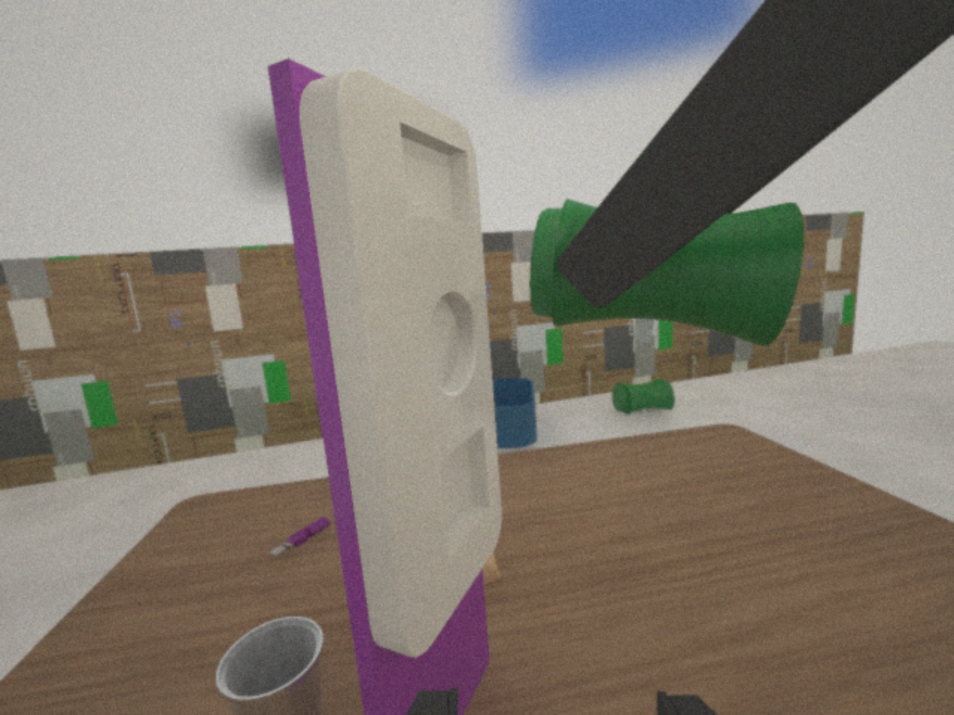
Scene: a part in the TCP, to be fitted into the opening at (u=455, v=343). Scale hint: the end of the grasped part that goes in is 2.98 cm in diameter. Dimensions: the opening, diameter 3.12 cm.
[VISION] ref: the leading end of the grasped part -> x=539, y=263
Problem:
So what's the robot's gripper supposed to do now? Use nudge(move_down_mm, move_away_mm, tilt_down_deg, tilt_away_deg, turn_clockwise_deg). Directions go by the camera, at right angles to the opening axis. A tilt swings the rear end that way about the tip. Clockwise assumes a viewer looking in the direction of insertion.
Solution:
nudge(23.0, 2.5, -7, -8, 0)
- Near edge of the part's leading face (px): x=530, y=259
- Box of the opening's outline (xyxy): [429, 294, 476, 392]
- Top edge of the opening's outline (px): x=453, y=294
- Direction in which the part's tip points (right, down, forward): [-0.95, -0.11, 0.28]
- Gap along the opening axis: 29.2 mm
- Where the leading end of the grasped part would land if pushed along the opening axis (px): x=448, y=270
